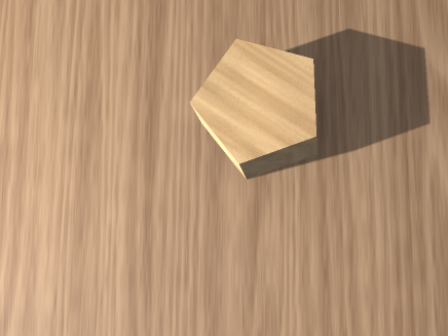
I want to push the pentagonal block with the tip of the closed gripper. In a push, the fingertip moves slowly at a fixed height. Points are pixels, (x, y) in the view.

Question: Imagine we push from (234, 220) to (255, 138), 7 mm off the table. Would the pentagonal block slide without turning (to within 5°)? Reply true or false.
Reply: true
